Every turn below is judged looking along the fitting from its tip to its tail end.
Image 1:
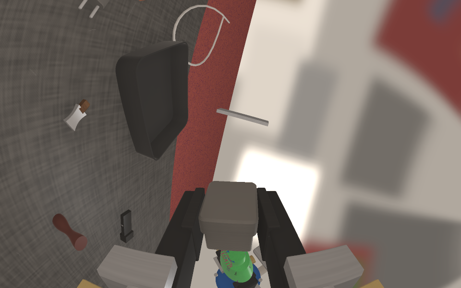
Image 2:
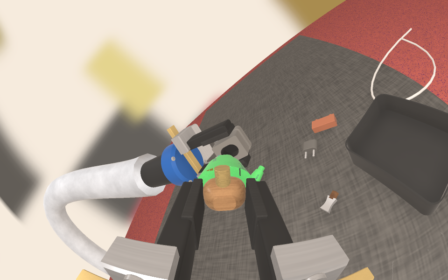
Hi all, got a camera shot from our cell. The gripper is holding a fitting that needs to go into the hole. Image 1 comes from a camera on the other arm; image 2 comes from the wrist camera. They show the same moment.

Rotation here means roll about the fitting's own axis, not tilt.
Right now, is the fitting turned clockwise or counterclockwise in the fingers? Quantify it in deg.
4 degrees clockwise
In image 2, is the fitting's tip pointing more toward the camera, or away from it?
away
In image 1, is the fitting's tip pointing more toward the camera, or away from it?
toward
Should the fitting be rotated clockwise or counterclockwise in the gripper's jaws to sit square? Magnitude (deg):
4 degrees counterclockwise
